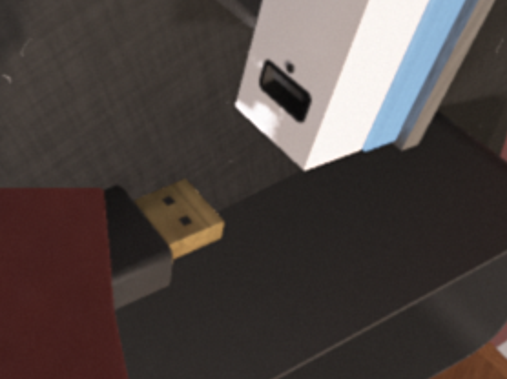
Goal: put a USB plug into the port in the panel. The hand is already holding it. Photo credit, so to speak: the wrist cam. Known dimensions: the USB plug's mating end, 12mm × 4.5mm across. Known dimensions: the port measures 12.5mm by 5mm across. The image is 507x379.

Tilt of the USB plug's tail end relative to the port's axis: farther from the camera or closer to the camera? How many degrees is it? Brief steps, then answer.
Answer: Tip at (203, 207)
10 mm back along its center line: (154, 228)
If it were straight, that would be at (155, 225)
The difference has a component of 1.5 px farther from the camera
At about 2.56 px/mm, that's 1.5 / 2.56 = 0.6 mm
Its tail end leans asin(0.6 / 10) = 3° that way, so its tip points closer to the camera
Answer: farther, 3°
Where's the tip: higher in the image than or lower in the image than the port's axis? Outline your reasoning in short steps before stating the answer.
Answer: Tip at (203, 207), port at (284, 91)
Gap along the axis ≈ 30.8 mm
Pushed straight in, it lands at (340, 157)
Its miss has a component of 80.8 px down in the image
Scale that way ≈ 5.13 px/mm
Offset = 80.8 / 5.13 = 15.8 mm
Answer: lower
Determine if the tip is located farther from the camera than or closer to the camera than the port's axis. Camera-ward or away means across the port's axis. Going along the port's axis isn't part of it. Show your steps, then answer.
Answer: Tip at (203, 207), port at (284, 91)
Gap along the axis ≈ 30.8 mm
Pushed straight in, it lands at (340, 157)
Its miss has a component of 33.0 px closer to the camera
Scale that way ≈ 3.53 px/mm
Offset = 33.0 / 3.53 = 9.3 mm
Answer: closer
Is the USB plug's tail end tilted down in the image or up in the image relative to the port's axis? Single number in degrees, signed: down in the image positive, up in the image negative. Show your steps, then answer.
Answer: Tip at (203, 207)
10 mm back along its center line: (154, 228)
If it were straight, that would be at (155, 225)
The difference has a component of 3.2 px down in the image
At about 5.76 px/mm, that's 3.2 / 5.76 = 0.6 mm
Its tail end leans asin(0.6 / 10) = 3° that way, so its tip points up in the image
Answer: 3
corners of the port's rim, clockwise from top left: (267, 63), (308, 97), (300, 118), (261, 84)
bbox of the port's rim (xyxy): [261, 63, 308, 118]
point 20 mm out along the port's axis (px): (200, 118)
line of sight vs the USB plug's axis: 64°
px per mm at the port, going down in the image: 5.0
